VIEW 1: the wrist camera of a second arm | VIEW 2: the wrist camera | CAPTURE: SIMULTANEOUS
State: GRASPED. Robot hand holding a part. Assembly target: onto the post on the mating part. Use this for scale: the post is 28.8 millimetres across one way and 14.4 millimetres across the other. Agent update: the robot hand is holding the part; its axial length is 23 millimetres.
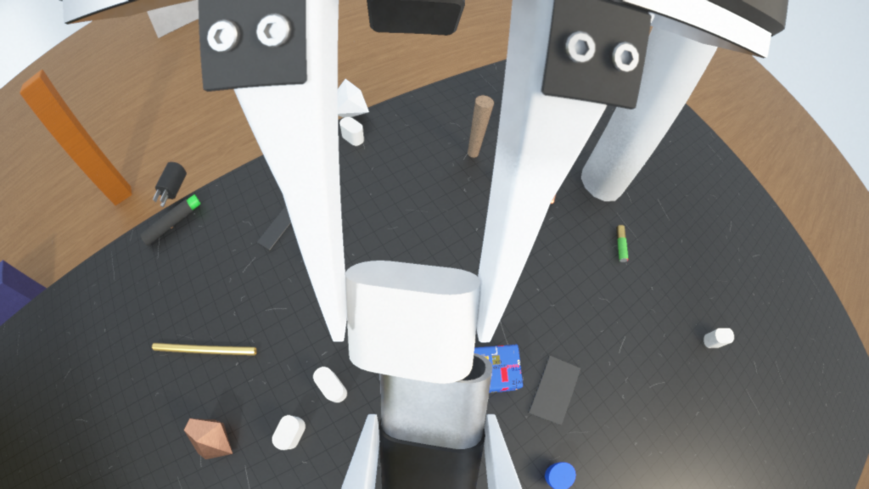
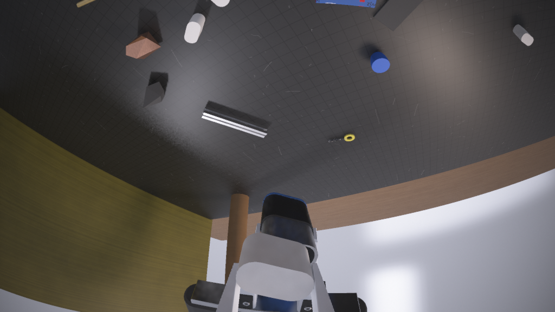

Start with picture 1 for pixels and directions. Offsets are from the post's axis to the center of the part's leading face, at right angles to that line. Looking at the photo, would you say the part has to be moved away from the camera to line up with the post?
No
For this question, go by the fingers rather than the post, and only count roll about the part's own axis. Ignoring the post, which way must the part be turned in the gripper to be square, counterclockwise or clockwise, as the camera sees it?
It must be turned counterclockwise in the gripper.
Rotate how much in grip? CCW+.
+17°
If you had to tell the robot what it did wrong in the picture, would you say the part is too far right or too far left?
I'd say it's too far left.
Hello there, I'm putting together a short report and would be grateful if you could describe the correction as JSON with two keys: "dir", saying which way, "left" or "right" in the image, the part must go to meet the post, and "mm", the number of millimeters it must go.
{"dir": "right", "mm": 6.6}
